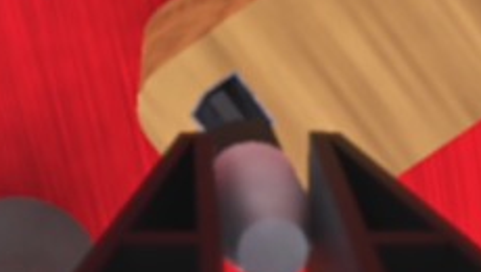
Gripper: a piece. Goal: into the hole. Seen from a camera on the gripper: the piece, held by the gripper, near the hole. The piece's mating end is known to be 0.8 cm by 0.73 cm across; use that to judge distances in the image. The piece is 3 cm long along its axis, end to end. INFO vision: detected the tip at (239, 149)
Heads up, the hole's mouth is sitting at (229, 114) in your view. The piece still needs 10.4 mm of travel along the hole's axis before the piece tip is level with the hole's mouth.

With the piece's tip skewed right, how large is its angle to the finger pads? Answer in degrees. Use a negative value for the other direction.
-3
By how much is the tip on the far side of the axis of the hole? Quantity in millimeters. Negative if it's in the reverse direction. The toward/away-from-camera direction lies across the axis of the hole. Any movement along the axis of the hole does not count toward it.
1.0
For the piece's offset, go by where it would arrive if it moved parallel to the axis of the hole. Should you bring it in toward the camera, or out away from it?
In toward the camera
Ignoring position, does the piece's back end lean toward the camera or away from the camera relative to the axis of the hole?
Toward
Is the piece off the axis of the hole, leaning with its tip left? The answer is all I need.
Yes
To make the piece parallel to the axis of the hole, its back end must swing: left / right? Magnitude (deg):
Left, 3 deg
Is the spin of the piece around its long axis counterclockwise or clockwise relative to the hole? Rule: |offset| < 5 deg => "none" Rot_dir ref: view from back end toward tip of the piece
Clockwise
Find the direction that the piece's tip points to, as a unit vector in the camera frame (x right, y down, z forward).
[-0.05, -0.21, 0.98]
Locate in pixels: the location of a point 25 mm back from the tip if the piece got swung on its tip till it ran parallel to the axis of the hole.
(253, 239)
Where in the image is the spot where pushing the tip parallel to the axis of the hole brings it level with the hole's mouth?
(234, 120)
